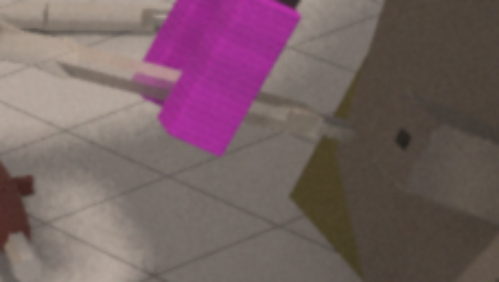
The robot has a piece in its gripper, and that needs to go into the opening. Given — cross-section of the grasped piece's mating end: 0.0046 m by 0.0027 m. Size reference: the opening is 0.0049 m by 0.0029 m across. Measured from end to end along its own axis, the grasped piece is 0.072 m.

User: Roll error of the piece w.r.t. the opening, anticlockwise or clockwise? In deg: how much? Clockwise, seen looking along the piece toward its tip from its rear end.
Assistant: Unclear from this view: somewhere between 26° clockwise and 11° anticlockwise. A closer look or another angle would help.

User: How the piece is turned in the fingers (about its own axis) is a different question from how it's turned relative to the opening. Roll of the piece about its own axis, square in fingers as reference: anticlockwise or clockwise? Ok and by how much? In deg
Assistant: Hard to tell from this view: somewhere between 29° clockwise and 8° anticlockwise. A closer look or another angle would help.

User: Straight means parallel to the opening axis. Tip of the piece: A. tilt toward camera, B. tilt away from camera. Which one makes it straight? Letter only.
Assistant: A

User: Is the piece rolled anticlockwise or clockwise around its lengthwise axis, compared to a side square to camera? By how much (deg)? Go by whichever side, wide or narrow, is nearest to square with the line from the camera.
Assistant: Can't tell exactly from this view: probably between 43° clockwise and 6° clockwise. I'd look again from closer, or from another side.

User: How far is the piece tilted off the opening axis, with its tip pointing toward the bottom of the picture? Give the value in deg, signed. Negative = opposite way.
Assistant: -6

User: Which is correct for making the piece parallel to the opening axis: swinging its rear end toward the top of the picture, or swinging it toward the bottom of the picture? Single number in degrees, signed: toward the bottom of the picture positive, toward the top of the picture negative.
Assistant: -6

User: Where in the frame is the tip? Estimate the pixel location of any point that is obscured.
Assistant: [347, 131]

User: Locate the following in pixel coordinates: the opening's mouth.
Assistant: [403, 139]

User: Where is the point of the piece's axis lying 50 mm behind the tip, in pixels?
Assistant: [103, 68]

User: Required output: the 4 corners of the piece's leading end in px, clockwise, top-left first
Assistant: [343, 118], [357, 129], [350, 143], [337, 132]

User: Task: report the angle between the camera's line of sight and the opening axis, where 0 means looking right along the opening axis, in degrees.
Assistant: 60°

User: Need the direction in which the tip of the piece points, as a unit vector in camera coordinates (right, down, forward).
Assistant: [0.89, 0.22, 0.39]

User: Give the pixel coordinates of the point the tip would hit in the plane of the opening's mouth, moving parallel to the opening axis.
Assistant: [399, 151]
